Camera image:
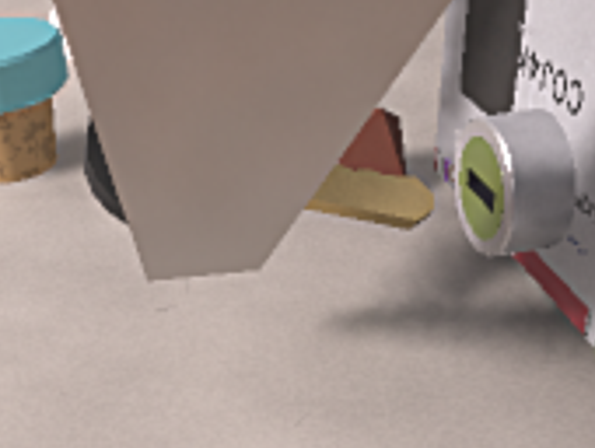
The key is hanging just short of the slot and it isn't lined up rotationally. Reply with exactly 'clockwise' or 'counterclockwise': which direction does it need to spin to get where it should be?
counterclockwise
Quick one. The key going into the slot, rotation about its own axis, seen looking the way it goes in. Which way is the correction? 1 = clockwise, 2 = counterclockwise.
2
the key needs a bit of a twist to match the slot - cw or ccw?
ccw
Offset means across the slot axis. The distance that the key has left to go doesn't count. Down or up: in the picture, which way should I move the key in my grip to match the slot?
up
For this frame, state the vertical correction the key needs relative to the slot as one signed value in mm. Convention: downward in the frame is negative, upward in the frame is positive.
+1 mm
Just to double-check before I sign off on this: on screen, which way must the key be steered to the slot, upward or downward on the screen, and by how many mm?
Upward, 1 mm
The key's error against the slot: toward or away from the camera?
Away
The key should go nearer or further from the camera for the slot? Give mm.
Nearer, 13 mm.
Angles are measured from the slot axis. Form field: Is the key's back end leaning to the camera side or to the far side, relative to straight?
The back end leans 4° to the camera side.
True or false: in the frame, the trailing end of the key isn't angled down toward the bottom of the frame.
True
